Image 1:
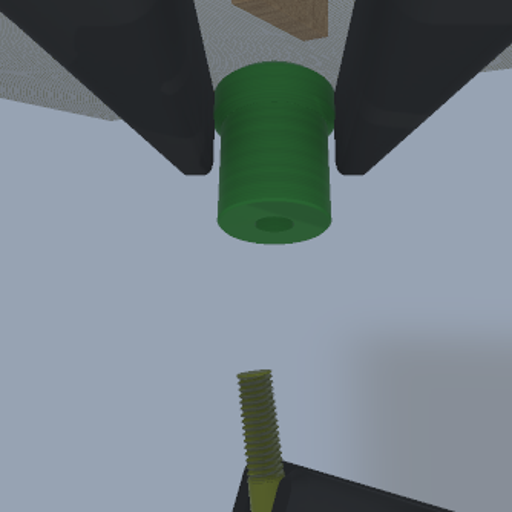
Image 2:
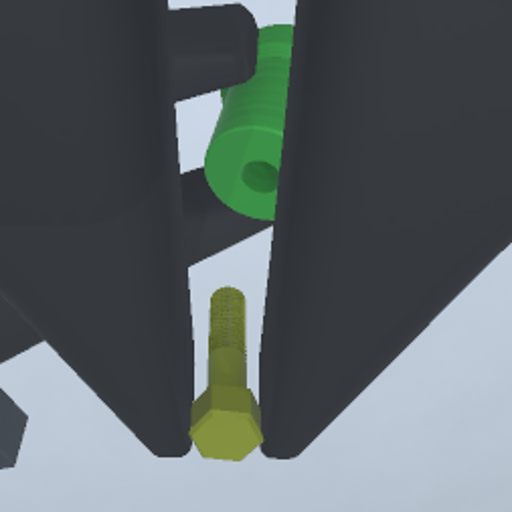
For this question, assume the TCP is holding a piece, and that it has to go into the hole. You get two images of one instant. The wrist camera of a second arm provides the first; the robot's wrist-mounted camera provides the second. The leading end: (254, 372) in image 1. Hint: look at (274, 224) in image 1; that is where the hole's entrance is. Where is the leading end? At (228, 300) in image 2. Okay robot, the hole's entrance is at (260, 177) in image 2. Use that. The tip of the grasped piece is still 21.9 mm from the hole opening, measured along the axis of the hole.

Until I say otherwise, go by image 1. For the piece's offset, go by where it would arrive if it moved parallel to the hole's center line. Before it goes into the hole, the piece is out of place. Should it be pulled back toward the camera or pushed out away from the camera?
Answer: Pushed out
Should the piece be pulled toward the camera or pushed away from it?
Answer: pushed
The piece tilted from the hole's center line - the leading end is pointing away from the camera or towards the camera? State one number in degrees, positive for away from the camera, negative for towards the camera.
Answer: -16
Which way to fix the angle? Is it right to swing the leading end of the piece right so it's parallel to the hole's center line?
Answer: yes
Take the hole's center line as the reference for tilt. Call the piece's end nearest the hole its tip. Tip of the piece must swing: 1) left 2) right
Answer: 2
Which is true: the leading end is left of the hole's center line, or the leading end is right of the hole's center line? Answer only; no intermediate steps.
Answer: left
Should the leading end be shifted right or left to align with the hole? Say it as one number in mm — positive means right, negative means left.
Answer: 3
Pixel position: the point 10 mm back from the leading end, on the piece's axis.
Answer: (263, 451)
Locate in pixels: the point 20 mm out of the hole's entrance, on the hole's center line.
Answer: (274, 359)
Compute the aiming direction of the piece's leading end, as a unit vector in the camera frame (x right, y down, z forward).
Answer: [-0.13, -0.96, 0.23]
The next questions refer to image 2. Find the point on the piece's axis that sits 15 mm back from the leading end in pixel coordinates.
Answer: (227, 371)
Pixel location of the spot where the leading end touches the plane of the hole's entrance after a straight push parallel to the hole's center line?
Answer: (260, 192)
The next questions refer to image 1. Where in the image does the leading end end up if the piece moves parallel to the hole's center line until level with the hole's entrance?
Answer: (256, 221)
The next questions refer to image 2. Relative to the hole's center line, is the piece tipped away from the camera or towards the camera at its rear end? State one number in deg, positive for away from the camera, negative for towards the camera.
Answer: -15
